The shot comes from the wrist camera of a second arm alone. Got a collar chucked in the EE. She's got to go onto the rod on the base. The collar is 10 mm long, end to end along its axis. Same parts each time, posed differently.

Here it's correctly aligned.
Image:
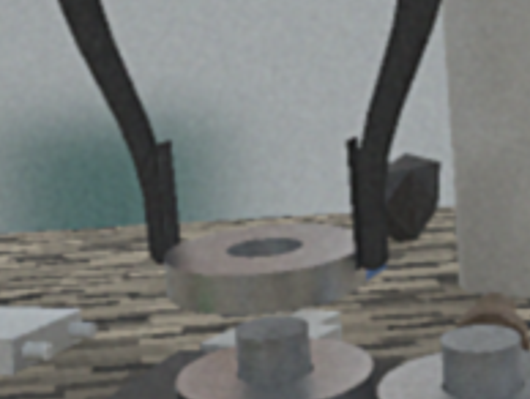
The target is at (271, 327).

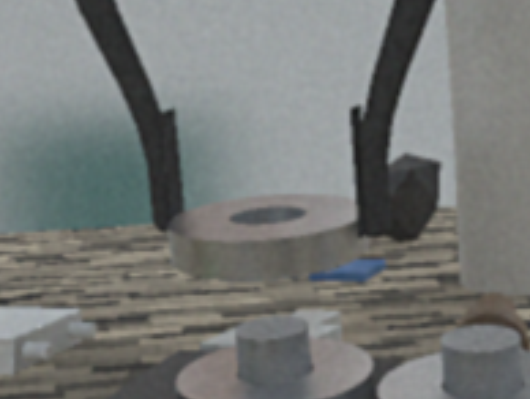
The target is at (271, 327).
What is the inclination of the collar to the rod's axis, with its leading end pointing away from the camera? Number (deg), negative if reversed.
1
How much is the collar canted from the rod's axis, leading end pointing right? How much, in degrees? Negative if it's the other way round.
0
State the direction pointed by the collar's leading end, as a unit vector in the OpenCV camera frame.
[0.07, 0.98, 0.17]

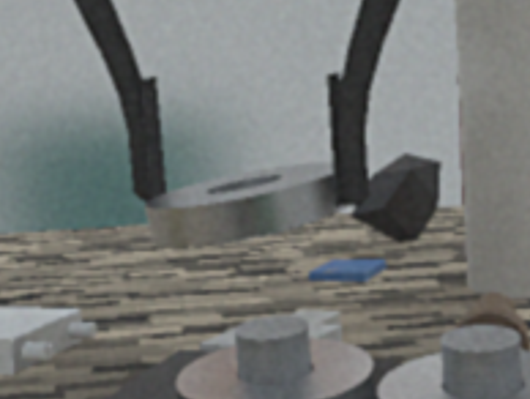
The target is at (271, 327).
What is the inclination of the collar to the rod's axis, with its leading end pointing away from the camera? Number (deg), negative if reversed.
-3
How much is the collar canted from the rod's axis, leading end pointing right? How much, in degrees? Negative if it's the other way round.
6
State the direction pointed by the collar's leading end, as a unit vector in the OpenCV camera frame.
[0.18, 0.98, 0.11]

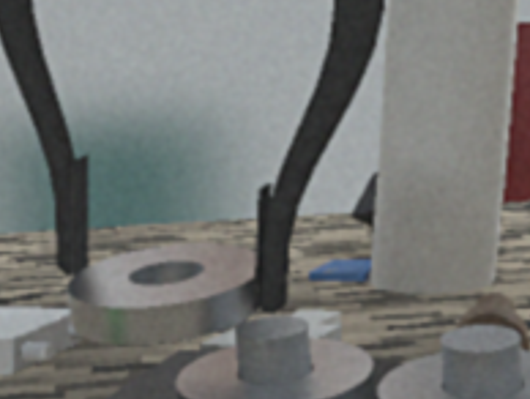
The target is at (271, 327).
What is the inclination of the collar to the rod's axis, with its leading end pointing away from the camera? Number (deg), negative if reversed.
3
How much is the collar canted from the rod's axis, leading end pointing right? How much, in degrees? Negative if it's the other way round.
1
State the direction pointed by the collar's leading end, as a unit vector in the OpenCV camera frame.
[0.08, 0.98, 0.21]

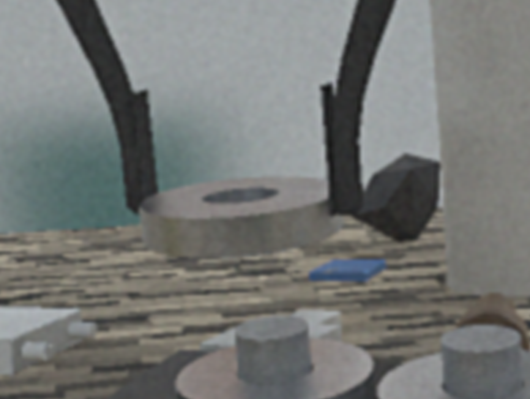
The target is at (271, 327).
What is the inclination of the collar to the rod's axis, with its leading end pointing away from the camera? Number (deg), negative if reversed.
0
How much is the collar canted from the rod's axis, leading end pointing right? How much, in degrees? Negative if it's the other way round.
0
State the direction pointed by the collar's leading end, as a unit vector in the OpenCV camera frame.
[0.07, 0.99, 0.15]
